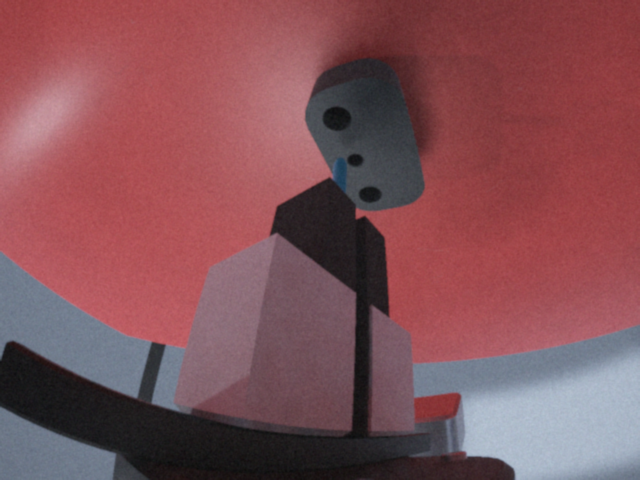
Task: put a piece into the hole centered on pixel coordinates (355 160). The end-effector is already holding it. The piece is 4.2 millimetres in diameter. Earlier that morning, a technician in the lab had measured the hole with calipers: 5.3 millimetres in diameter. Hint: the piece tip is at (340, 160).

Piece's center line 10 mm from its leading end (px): (339, 180)
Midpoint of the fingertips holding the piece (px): (333, 220)
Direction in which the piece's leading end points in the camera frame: [0.08, -0.78, 0.62]
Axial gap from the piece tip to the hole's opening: 5.9 mm
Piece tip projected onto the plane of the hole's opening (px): (341, 149)

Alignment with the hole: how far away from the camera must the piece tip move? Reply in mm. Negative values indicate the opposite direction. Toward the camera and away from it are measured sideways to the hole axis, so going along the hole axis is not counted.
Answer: 4.3

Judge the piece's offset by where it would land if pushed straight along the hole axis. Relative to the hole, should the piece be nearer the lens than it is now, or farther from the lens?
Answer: Farther

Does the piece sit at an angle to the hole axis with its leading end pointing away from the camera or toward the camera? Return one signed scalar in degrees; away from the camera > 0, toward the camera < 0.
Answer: 2.9
